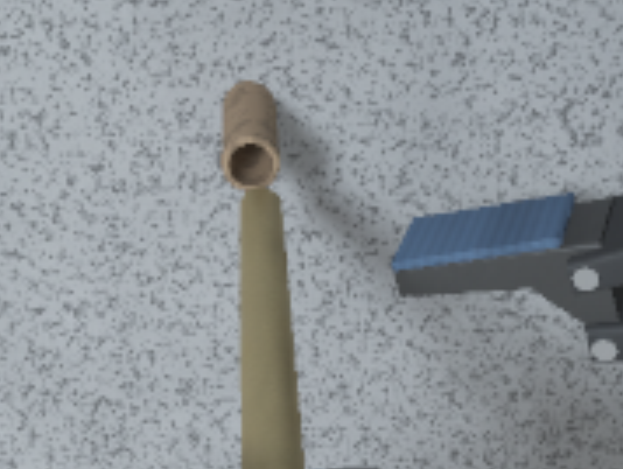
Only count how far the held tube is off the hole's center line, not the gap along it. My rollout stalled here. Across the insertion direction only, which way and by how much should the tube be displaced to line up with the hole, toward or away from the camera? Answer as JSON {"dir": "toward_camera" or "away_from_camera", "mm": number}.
{"dir": "toward_camera", "mm": 7.1}

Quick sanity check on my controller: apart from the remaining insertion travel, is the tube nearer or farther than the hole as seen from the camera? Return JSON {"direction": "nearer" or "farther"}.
{"direction": "farther"}

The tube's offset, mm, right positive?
1.5 mm

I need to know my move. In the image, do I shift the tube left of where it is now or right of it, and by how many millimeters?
Left of it, 1.5 mm

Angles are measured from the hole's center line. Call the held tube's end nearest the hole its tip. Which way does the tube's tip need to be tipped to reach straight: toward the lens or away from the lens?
Toward the lens, by 3°.

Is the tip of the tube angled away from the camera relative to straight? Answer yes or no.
yes
